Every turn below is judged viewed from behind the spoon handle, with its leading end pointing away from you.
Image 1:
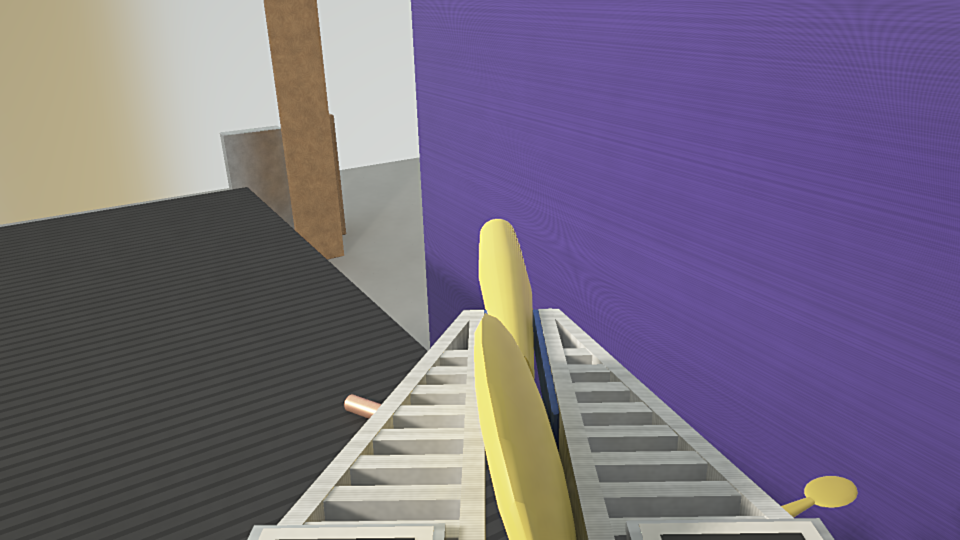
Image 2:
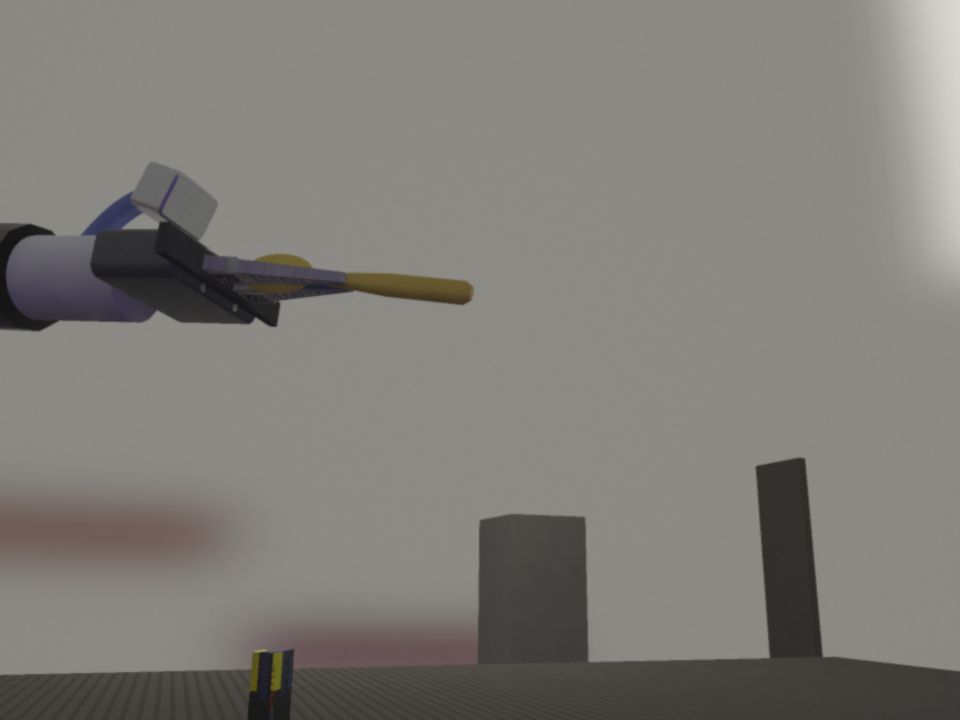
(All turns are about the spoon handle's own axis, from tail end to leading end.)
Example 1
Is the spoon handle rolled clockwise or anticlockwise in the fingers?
anticlockwise

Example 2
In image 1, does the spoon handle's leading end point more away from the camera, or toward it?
away
